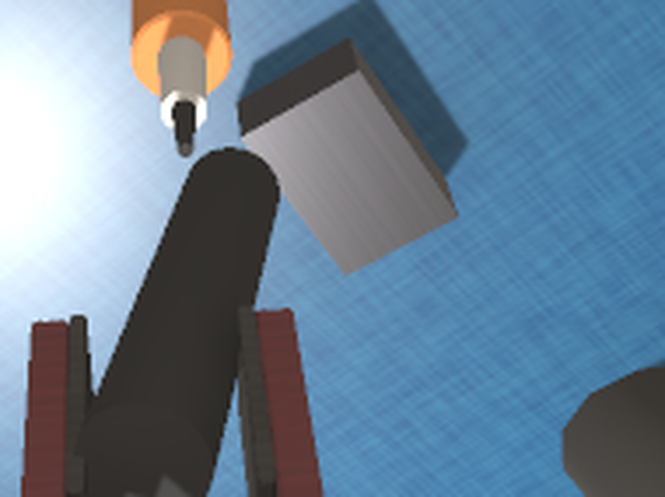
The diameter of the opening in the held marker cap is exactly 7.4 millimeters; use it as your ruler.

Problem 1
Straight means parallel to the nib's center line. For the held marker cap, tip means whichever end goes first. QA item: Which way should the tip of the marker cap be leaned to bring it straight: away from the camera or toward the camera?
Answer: The tip should be leaned 12° toward the camera.
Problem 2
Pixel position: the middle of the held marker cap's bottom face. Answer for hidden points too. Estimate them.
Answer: [232, 191]
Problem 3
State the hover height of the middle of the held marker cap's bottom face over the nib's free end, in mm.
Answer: 18
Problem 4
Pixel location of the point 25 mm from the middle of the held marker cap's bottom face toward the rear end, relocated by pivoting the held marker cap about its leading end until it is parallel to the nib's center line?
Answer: [246, 340]
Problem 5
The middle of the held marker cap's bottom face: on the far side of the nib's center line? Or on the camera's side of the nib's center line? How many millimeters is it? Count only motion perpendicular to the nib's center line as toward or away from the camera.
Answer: 5 mm to the camera's side
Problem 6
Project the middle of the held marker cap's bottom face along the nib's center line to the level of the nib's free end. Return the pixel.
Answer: [224, 110]
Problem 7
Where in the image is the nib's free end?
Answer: [185, 150]
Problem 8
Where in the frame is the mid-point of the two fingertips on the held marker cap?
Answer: [164, 362]
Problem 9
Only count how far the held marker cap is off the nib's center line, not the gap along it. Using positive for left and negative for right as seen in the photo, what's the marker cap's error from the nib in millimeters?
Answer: -5 mm
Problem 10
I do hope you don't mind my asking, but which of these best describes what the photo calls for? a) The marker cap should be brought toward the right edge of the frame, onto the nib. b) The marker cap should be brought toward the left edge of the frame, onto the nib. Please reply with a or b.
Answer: b
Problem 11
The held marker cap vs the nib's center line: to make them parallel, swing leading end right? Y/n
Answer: No
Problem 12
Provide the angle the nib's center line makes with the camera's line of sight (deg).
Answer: 32
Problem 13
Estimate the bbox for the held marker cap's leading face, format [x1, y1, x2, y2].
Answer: [185, 146, 280, 234]
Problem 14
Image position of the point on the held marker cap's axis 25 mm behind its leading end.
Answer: [198, 295]
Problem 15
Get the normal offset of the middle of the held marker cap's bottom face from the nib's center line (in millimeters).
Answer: 7
